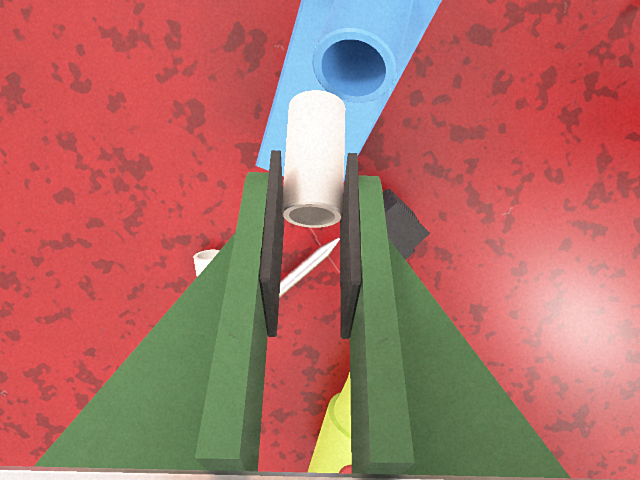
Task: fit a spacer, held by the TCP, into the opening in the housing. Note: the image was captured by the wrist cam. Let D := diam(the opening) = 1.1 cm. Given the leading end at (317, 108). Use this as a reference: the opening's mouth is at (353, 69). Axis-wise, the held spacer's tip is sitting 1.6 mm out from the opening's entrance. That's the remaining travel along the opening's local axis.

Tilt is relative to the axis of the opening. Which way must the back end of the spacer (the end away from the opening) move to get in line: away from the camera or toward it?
Toward it
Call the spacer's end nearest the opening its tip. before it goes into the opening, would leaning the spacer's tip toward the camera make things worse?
yes
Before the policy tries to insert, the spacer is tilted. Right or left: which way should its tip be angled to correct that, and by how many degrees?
Right, 13.8 degrees
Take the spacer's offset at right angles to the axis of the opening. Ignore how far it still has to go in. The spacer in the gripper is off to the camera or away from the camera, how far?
Away from the camera, 9.3 mm.
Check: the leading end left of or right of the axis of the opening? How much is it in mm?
3.8 mm left
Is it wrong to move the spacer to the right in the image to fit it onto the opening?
No
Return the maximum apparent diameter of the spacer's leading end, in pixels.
56
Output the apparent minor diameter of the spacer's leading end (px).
34
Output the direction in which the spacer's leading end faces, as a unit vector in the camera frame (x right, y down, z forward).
[0.04, -0.93, 0.36]
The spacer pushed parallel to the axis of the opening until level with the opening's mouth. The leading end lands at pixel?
(319, 102)
